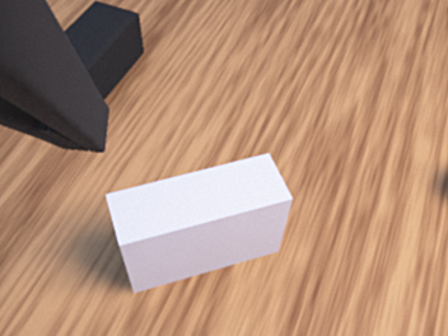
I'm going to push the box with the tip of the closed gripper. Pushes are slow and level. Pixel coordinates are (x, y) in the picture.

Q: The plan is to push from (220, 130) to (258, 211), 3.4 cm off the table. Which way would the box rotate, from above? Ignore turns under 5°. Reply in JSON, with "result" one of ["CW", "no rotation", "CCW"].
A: {"result": "CW"}

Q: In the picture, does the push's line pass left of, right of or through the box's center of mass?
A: Right of it

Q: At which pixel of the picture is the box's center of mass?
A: (199, 225)

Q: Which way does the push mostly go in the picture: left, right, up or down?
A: down
